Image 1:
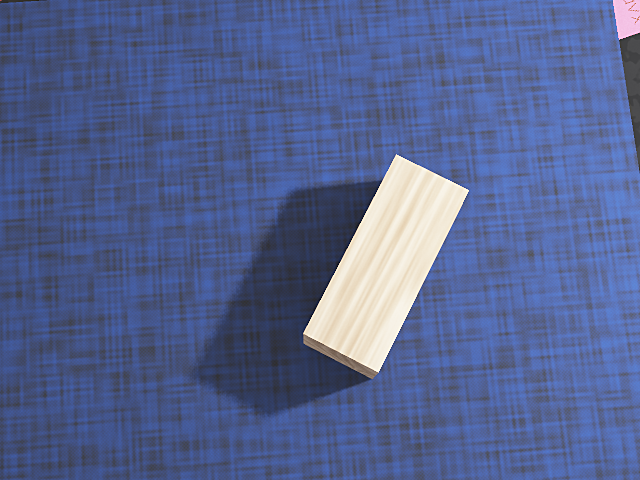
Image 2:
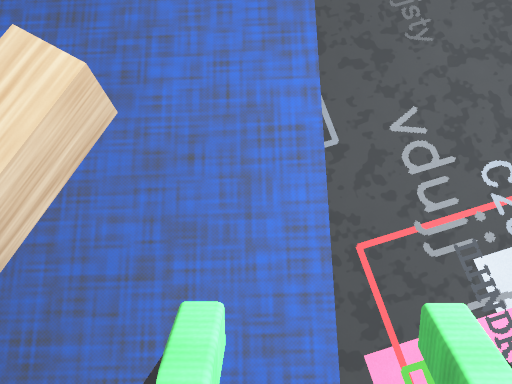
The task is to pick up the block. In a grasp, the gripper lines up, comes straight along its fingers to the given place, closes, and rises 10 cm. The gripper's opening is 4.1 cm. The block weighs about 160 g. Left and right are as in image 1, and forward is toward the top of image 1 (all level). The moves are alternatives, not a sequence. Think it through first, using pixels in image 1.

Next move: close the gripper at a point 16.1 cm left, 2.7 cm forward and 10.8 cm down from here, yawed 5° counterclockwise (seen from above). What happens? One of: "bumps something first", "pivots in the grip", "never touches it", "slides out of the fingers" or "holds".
Open fingertips: (334, 365) and (407, 355)
Their height above the table: 3.8 cm
Way in: clear.
The fingers overlap it by 1.4 cm from their tips.
They meet a corner or a slope.
That's too steep for friction to hold.
Answer: slides out of the fingers

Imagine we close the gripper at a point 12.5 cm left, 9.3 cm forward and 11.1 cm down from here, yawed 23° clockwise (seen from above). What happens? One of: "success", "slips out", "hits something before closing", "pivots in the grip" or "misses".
Open fingertips: (397, 231) and (465, 256)
Their height above the table: 3.6 cm
Way in: a finger hits the block at (376, 249).
Answer: hits something before closing
